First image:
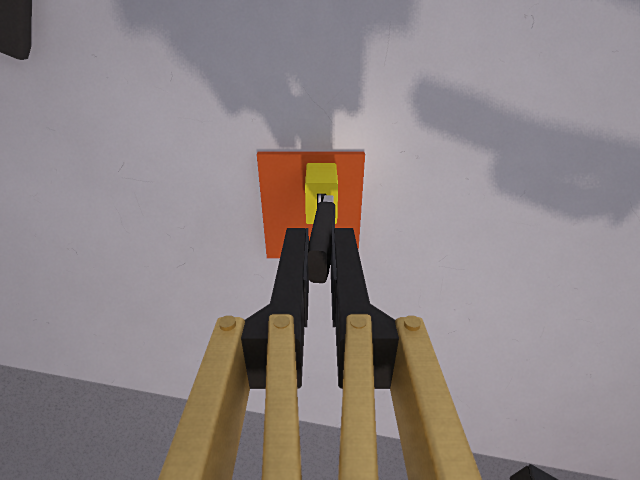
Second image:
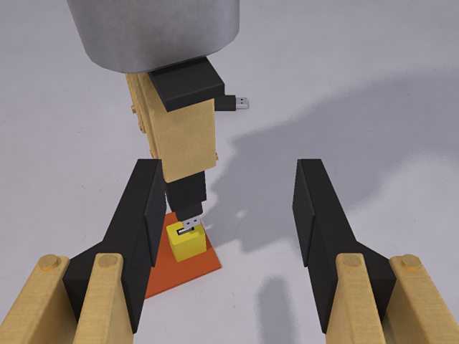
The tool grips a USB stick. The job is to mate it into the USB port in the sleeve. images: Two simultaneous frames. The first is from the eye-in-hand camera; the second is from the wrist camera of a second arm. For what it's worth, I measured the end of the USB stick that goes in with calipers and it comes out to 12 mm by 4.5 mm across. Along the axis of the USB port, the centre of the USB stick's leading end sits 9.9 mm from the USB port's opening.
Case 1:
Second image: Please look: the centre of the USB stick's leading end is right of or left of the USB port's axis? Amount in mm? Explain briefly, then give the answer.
Tip at (191, 224), USB port at (185, 229)
Gap along the axis ≈ 9.9 mm
Pushed straight in, it lands at (192, 231)
Its miss has a component of 6.8 px right
Scale that way ≈ 1.39 px/mm
Offset = 6.8 / 1.39 = 4.9 mm
Answer: 4.9 mm right

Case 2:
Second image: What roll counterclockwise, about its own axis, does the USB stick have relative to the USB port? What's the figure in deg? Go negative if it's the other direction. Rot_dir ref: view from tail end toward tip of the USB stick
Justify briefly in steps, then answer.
Across its tip, its midline runs from (183, 227) to (199, 221)
Matched to the USB port, that would run from (183, 227) to (199, 221)
So it's rolled about 0°
Answer: 0

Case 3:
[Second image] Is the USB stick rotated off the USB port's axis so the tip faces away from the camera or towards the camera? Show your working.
Tip at (191, 224)
10 mm back along its center line: (189, 215)
If it were straight, that would be at (190, 216)
The difference has a component of 1.3 px away from the camera
At about 1.23 px/mm, that's 1.3 / 1.23 = 1.1 mm
Its tail end leans asin(1.1 / 10) = 6° that way, so its tip points towards the camera
Answer: Towards

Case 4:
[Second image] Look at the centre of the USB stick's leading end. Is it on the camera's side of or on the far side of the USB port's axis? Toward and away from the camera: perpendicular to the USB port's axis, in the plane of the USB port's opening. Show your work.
The second image: tip at (191, 224), USB port at (185, 229)
The first image: tip at (328, 205), USB port at (321, 204)
Let g be the gap along the axis, d the offset away from the second image's camera, and s the offset to the right in the second image
s ≈ 4.9 mm
In the second image it looks 2.9 mm out along the axis: 0.52 g + 0.86 d - 0.01 s = 2.9
In the first image it looks 0.9 mm out along the axis: 0.47 g - 0.21 d - 0.86 s = 0.9
Solving: g = 9.8 mm, d = -2.5 mm
Answer: Camera's side

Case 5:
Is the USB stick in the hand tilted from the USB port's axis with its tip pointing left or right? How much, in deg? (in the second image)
2° right
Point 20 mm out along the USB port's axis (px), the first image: (321, 223)
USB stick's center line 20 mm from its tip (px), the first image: (324, 227)
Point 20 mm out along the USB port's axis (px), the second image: (183, 215)
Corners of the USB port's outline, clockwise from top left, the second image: (176, 230), (192, 224), (194, 229), (178, 235)
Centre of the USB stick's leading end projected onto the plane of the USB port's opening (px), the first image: (328, 196)
